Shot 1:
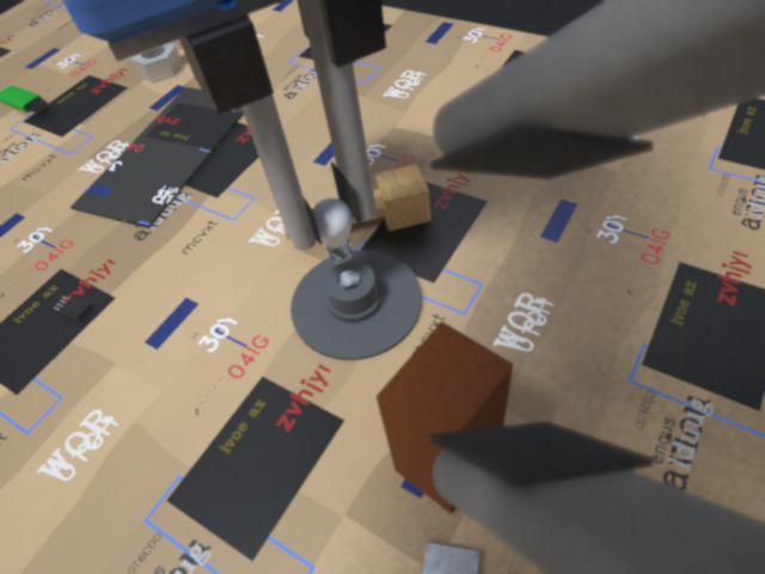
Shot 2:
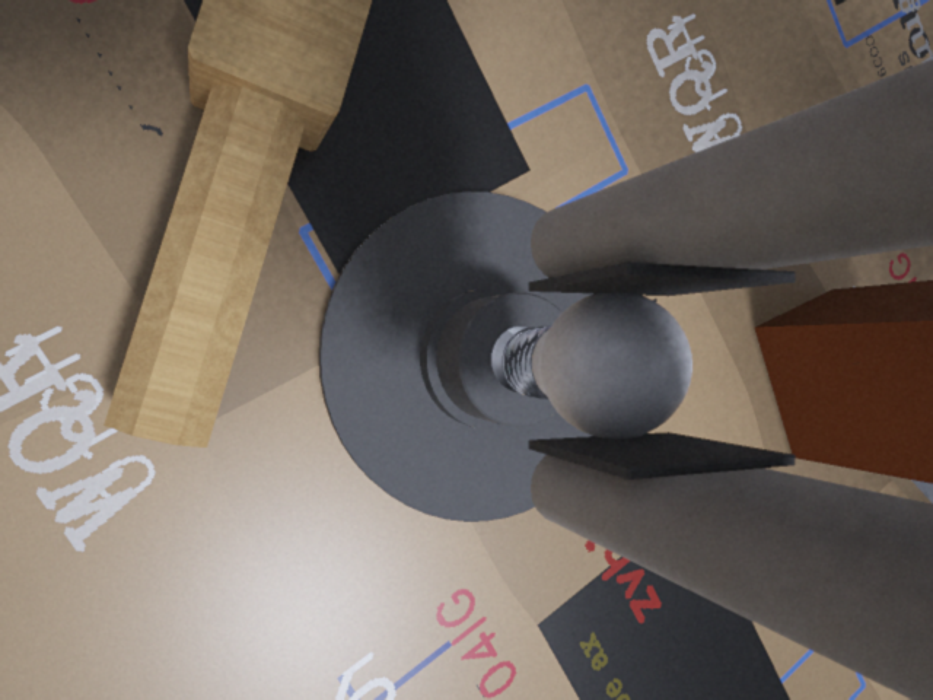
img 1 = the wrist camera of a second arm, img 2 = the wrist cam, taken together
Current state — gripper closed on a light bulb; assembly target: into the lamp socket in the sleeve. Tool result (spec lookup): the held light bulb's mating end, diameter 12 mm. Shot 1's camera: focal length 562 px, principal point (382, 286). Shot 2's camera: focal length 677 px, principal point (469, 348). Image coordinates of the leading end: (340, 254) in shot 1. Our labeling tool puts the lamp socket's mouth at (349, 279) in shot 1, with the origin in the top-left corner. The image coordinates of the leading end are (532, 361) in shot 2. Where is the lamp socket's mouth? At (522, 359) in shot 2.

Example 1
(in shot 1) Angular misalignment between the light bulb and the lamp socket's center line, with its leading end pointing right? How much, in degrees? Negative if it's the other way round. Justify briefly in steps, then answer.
Leading end at (340, 254)
30 mm back along its center line: (329, 211)
If it were straight, that would be at (329, 211)
The difference has a component of 0.2 px left
At about 2.2 px/mm, that's 0.2 / 2.2 = 0.1 mm
Its rear end leans asin(0.1 / 30) = 0° that way
So: 0
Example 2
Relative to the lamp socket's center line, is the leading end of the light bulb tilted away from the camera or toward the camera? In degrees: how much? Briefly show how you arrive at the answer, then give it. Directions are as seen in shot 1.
If it were straight, the light bulb would be seen about 42° from end-on
It's seen about 43° from end-on
Its rear end leans 43 - 42 = 1° away from the camera, so its leading end points toward the camera
So: toward, 1°
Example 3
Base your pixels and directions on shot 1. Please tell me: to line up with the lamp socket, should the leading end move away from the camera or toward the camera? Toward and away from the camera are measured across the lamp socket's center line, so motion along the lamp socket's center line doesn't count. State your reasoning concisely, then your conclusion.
Shot 1: leading end at (340, 254), lamp socket at (349, 279)
Shot 2: leading end at (532, 361), lamp socket at (522, 359)
Let g be the gap along the axis, d the offset away from shot 1's camera, and s the offset to the right in shot 1
s ≈ -1.5 mm
In shot 1 it looks 13.3 mm out along the axis: 0.63 g + 0.77 d = 13.3
In shot 2 it looks 1.7 mm out along the axis: 0.44 g - 0.87 d + 0.21 s = 1.7
Solving: g = 14.8 mm, d = 5.2 mm
So: toward
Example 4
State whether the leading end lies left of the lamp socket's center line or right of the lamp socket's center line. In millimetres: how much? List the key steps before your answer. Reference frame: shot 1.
Leading end at (340, 254), lamp socket at (349, 279)
Gap along the axis ≈ 14.8 mm
Pushed straight in, it lands at (345, 273)
Its miss has a component of 3.0 px left
Scale that way ≈ 1.95 px/mm
Offset = 3.0 / 1.95 = 1.5 mm
So: left, 1.5 mm
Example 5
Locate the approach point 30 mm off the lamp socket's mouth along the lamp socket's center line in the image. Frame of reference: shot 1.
(340, 240)
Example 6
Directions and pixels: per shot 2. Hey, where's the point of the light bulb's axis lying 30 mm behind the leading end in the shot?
(637, 365)
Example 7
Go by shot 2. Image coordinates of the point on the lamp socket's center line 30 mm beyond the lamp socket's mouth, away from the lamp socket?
(610, 362)
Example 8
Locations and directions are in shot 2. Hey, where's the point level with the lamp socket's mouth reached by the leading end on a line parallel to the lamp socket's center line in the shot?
(496, 360)
